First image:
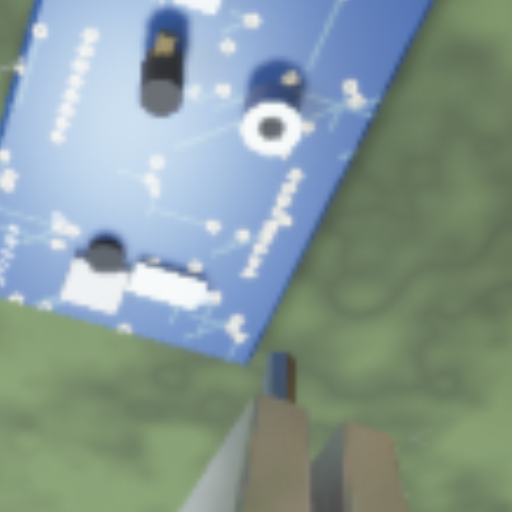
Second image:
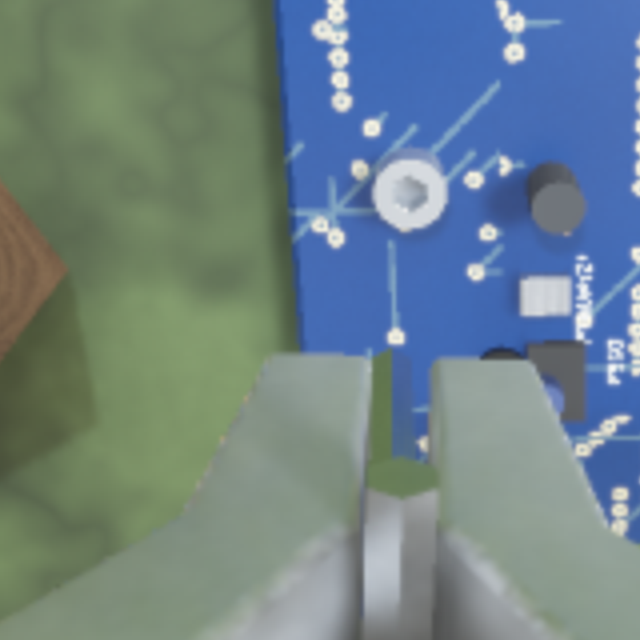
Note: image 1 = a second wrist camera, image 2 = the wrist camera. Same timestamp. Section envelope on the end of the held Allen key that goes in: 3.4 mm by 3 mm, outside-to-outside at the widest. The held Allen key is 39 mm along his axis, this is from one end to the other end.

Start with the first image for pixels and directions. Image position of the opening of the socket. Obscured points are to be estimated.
(272, 128)

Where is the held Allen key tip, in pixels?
(280, 360)

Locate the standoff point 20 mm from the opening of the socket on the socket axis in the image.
(272, 221)

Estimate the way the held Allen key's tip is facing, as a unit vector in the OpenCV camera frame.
[0.05, -0.72, 0.69]

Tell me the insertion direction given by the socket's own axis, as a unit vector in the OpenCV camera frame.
[0.02, -0.73, 0.68]

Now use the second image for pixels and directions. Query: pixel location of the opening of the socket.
(410, 194)

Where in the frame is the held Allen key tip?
(390, 367)

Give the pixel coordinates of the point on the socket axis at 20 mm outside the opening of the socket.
(408, 260)

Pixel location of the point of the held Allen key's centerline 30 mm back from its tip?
(392, 626)

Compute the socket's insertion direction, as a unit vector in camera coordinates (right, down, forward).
[-0.01, -0.35, 0.94]

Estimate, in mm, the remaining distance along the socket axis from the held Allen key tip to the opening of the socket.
43.9 mm

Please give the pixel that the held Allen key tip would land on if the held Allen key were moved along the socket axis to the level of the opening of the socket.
(399, 189)

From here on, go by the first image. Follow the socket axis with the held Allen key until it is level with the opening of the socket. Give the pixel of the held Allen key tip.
(277, 135)

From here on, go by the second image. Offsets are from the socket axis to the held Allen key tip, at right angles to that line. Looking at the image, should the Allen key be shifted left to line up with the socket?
No

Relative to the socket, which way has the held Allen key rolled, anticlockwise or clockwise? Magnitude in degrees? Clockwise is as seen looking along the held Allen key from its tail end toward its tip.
Can't tell exactly from this view: probably between 23 deg clockwise and 8 deg anticlockwise. A closer look or another angle would help.

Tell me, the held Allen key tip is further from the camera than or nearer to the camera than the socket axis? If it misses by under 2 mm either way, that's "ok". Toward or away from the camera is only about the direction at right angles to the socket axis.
ok
